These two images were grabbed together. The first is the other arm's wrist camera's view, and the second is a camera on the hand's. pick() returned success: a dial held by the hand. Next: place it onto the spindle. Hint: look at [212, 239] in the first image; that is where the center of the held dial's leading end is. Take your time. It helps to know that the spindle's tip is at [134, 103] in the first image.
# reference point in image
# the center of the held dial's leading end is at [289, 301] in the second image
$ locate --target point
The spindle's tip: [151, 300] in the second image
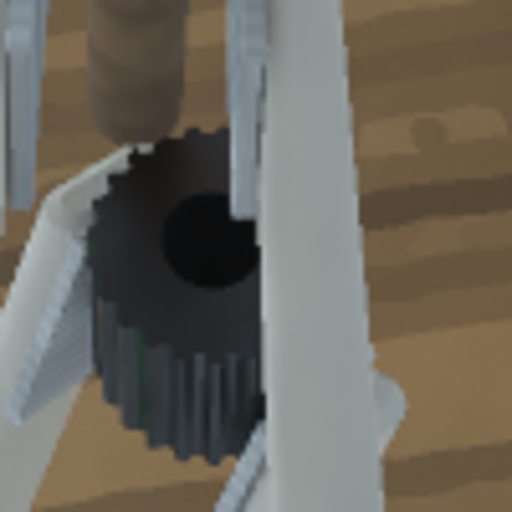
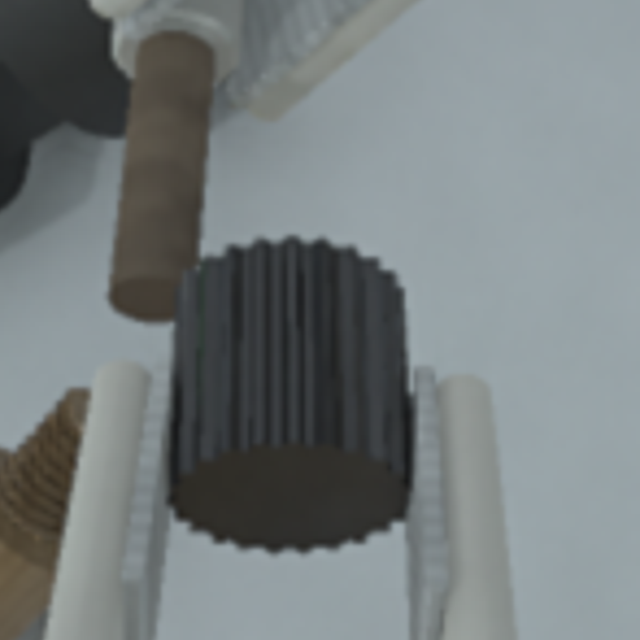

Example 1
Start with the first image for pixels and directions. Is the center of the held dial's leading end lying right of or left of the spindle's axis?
right

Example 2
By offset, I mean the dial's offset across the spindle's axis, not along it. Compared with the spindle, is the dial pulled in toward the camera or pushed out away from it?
Pulled in

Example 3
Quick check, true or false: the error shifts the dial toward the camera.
True

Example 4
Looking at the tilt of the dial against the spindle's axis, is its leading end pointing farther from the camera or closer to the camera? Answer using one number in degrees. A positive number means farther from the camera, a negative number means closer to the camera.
2

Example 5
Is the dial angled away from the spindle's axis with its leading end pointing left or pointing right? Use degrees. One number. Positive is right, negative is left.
-2
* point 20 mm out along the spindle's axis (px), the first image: [131, 212]
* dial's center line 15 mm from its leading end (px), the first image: [210, 323]
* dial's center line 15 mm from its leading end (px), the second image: [290, 452]
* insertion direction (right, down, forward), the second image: [0.03, -0.79, 0.61]
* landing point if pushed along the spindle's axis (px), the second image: [290, 287]
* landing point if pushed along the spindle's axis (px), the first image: [213, 231]

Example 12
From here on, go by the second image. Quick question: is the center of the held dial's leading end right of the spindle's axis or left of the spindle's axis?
right

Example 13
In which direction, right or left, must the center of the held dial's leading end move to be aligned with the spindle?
left
